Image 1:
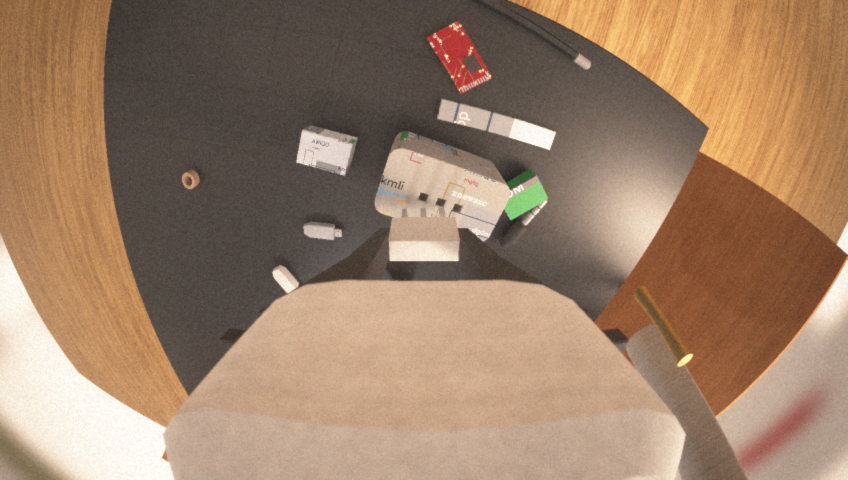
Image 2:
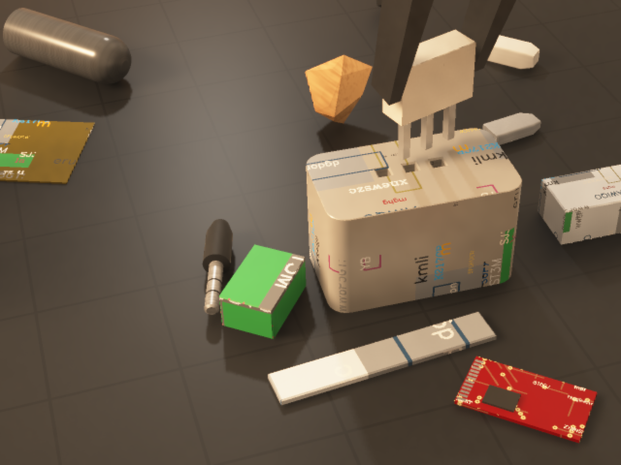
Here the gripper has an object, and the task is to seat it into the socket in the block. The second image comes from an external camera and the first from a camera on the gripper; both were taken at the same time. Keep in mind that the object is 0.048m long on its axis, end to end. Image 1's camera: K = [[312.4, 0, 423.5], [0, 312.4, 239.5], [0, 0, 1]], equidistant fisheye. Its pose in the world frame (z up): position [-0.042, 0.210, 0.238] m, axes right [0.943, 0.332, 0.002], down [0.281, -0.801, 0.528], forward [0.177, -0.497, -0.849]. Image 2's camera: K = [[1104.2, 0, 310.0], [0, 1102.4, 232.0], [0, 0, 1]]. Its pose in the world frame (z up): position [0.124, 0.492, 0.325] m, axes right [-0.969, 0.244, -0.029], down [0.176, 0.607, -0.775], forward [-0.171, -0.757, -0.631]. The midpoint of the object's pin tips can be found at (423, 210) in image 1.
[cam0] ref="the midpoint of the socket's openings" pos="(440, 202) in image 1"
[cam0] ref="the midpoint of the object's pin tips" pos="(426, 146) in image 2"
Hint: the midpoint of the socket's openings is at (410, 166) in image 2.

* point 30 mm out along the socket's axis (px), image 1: (442, 225)
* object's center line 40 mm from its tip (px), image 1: (424, 243)
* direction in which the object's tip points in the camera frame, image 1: [-0.01, -0.53, 0.85]
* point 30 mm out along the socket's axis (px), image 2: (412, 107)
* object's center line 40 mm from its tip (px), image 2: (429, 65)
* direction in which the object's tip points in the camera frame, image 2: [0.04, 0.77, 0.63]
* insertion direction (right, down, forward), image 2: [0.03, 0.78, 0.63]
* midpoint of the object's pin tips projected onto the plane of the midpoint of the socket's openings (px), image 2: (426, 153)
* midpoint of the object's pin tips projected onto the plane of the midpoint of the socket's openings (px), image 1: (423, 208)
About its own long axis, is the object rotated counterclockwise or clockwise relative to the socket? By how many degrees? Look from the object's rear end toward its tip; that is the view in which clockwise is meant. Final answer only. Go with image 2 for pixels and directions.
counterclockwise, 19.4 degrees
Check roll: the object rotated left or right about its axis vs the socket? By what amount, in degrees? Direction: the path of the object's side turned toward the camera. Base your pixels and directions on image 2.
right, 19.4 degrees
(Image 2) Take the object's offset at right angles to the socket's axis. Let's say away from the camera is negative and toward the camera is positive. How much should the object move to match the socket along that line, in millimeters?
+10 mm
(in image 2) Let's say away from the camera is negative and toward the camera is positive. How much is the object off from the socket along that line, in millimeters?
-10 mm
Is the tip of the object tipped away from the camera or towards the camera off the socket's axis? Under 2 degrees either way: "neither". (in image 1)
neither
